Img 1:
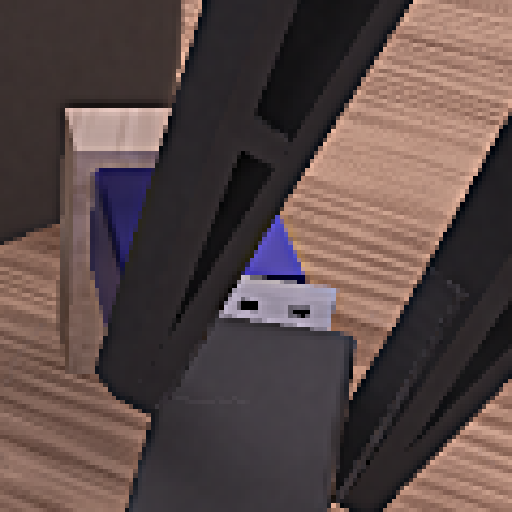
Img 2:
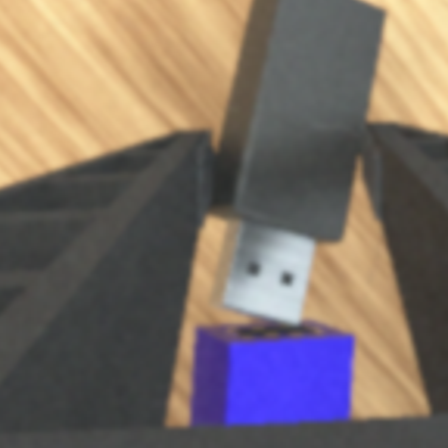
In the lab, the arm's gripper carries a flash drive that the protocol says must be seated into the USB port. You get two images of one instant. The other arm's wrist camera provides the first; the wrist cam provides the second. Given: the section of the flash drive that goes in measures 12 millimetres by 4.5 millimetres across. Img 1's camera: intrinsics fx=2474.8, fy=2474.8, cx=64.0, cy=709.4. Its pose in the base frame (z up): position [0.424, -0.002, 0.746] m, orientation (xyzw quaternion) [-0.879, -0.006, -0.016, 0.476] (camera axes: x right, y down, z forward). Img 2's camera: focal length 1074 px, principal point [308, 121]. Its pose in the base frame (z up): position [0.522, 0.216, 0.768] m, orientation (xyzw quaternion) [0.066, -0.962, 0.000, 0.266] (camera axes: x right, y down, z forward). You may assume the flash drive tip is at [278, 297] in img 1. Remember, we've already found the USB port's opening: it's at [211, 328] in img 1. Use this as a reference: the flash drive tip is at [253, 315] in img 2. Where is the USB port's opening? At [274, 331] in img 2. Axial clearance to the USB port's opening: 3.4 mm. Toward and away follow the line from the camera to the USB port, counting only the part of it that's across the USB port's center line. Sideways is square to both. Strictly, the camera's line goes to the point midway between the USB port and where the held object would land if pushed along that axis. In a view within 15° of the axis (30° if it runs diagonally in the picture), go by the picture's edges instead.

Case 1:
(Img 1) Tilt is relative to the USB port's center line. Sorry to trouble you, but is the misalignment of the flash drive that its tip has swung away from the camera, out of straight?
No
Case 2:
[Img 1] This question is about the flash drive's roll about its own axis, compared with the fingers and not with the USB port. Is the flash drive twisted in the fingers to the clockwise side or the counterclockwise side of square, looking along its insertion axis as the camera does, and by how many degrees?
the counterclockwise side, 31 degrees
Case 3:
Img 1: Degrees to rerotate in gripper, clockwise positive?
+31°
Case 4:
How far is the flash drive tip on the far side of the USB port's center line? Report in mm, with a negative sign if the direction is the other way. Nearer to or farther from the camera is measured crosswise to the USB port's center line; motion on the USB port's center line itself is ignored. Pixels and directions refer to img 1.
-2.3
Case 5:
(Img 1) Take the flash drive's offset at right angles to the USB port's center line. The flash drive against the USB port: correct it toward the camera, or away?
away
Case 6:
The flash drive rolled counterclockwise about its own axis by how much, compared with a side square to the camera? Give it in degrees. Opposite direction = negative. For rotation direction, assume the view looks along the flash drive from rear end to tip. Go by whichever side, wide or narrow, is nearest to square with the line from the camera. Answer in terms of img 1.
5
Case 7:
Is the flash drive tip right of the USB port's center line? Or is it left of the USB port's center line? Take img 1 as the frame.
Right
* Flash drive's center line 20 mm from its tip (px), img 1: [253, 406]
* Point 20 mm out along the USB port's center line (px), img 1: [238, 412]
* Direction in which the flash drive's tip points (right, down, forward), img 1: [0.18, -0.66, 0.73]
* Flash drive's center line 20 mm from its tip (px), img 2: [284, 173]
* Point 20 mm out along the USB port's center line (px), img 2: [283, 189]
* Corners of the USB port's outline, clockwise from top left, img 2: [228, 329], [303, 325], [320, 332], [244, 337]
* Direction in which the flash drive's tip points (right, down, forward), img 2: [-0.20, 0.94, -0.26]
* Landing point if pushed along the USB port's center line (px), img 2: [252, 341]
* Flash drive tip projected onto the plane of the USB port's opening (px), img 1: [273, 284]
